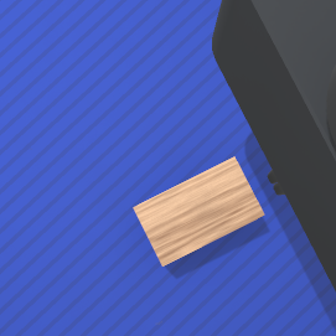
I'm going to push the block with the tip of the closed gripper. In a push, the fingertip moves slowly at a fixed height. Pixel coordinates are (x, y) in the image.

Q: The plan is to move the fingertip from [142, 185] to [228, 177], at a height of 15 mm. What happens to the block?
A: It slides, and turns clockwise by about 15° (seen from above).
